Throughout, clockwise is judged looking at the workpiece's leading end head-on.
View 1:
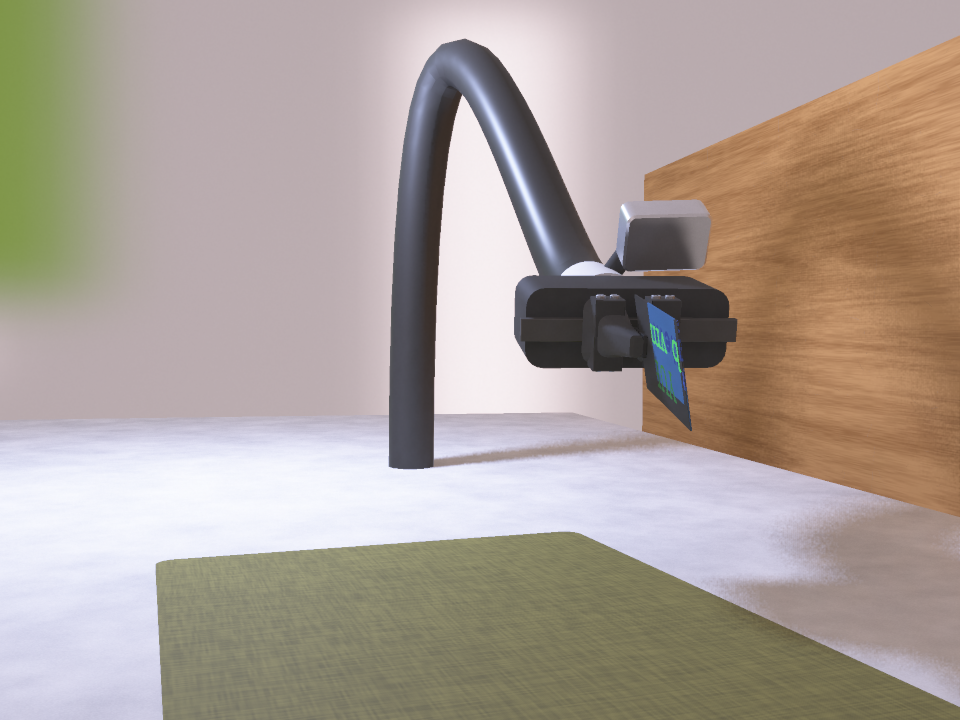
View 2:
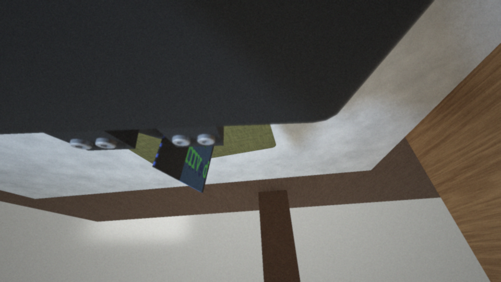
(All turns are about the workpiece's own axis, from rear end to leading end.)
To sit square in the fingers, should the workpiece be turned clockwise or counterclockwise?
clockwise
